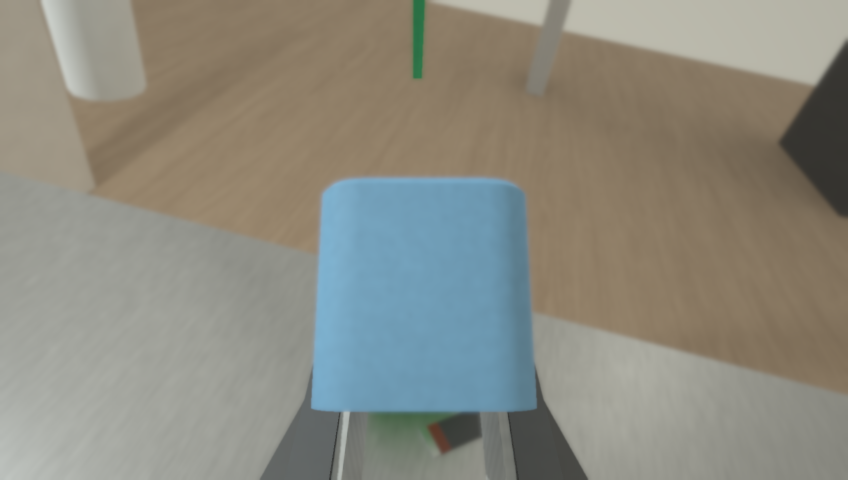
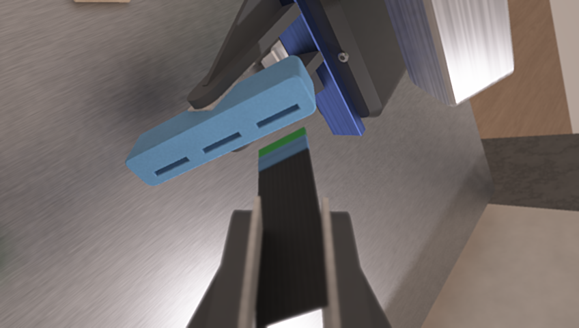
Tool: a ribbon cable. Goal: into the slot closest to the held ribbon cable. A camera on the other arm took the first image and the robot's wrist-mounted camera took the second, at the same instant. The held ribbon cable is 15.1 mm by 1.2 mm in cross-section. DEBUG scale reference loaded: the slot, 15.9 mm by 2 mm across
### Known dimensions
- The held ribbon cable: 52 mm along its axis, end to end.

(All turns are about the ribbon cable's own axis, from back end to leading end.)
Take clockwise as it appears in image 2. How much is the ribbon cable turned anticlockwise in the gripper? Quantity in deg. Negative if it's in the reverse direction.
30
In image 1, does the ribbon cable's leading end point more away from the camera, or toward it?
toward
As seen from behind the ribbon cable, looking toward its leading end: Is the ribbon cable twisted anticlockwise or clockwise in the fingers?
anticlockwise
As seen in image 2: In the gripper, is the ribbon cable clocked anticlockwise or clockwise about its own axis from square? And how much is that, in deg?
anticlockwise, 30°
